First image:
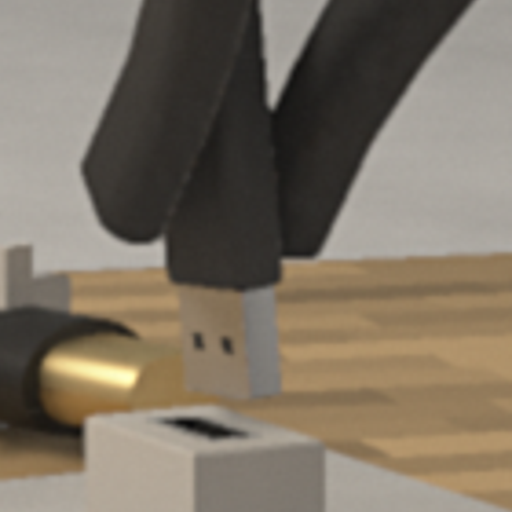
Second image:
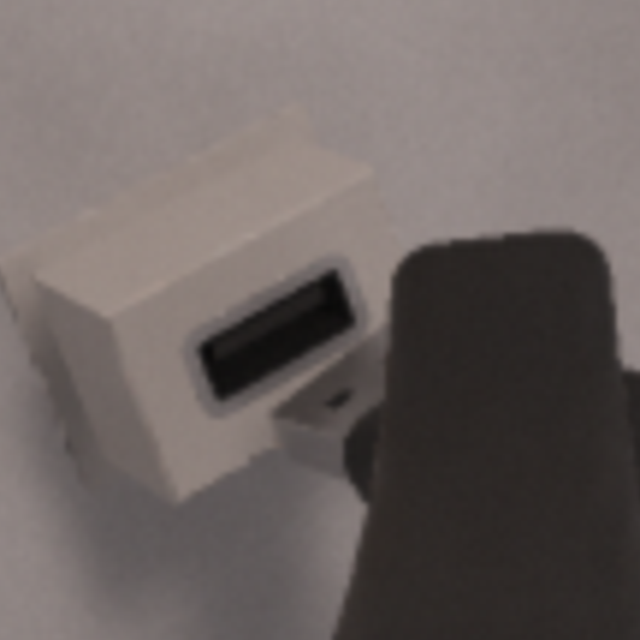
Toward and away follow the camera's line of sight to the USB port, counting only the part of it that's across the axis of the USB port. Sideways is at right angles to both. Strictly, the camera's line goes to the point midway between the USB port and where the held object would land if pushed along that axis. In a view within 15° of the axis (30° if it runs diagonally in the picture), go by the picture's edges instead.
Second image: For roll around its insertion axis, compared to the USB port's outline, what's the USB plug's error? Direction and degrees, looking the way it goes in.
Counterclockwise 6°

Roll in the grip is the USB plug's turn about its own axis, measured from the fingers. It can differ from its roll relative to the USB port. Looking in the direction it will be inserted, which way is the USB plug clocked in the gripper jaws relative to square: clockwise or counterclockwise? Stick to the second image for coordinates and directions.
Counterclockwise

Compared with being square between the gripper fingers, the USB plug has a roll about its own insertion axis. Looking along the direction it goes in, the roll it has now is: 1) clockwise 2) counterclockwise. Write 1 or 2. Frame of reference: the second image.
2

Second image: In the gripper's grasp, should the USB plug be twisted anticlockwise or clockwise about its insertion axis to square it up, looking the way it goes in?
Clockwise

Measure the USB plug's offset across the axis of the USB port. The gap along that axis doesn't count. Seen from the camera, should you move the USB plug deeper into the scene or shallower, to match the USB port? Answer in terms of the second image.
Shallower

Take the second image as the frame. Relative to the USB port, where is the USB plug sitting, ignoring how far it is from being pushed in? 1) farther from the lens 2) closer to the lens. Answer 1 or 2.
1

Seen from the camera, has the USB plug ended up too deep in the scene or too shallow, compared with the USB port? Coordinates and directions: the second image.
Too deep

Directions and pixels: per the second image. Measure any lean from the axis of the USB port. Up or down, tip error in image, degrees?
Down 5°

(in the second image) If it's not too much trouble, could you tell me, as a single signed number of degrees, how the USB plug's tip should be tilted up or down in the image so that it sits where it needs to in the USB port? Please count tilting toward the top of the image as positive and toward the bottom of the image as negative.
+5°

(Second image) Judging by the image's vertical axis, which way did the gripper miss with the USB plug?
Down

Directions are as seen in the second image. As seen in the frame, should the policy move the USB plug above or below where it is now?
Above

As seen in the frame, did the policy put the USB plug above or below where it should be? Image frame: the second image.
Below
